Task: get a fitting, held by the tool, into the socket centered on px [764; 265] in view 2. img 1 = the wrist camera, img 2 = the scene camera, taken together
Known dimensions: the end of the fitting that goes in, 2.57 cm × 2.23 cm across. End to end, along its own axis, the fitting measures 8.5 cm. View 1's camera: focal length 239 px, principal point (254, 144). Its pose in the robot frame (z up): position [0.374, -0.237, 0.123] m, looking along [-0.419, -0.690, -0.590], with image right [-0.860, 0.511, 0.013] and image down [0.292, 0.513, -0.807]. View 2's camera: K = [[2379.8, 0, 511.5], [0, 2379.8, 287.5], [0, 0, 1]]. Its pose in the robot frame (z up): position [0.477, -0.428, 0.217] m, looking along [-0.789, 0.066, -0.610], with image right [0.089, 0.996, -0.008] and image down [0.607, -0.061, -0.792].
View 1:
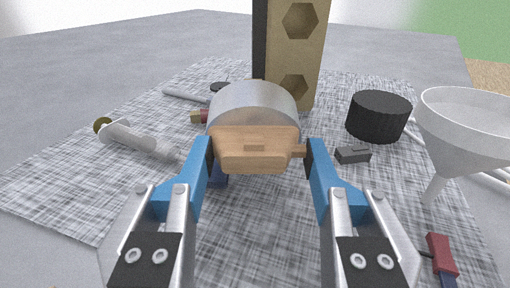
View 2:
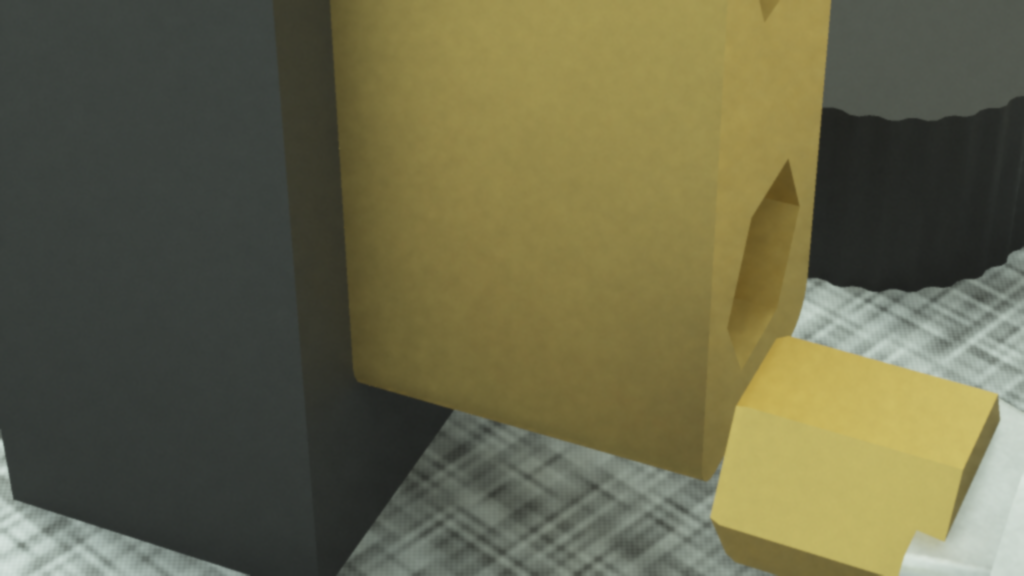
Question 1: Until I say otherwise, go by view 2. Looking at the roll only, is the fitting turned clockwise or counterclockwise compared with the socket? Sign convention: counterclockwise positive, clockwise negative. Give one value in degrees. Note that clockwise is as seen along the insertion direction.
0
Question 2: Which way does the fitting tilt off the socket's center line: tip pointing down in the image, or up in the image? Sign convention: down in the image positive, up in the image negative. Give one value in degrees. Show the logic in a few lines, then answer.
Tip at (750, 446)
20 mm back along its center line: (929, 499)
If it were straight, that would be at (930, 497)
The difference has a component of 2.6 px down in the image
At about 9.49 px/mm, that's 2.6 / 9.49 = 0.3 mm
Its back end leans asin(0.3 / 20) = 1° that way, so its tip points up in the image
Final answer: -1
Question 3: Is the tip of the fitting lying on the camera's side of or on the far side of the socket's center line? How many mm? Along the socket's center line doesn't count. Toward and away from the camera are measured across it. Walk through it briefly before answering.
View 2: tip at (750, 446), socket at (764, 265)
View 1: tip at (252, 92), socket at (292, 88)
Let g be the gap along the axis, d the offset away from view 2's camera, and s the offset downward in view 2
s ≈ 20.4 mm
In view 2 it looks 3.4 mm out along the axis: 0.97 g + 0.23 d - 0.01 s = 3.4
In view 1 it looks -9.4 mm out along the axis: 0.43 g + 0.82 d + 0.37 s = -9.4
Solving: g = 9.8 mm, d = -25.8 mm
Final answer: camera's side, 25.8 mm
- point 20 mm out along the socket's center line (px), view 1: (297, 98)
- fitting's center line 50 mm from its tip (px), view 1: (253, 126)
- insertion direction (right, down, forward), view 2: [-0.91, -0.24, 0.33]
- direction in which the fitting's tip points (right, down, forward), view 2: [-0.91, -0.26, 0.33]
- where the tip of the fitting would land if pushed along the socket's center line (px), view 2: (666, 423)
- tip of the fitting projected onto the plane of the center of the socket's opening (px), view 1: (252, 87)
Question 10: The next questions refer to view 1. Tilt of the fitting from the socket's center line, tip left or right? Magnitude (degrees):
right, 1°
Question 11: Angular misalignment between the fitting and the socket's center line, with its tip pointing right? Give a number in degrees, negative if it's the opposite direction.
1
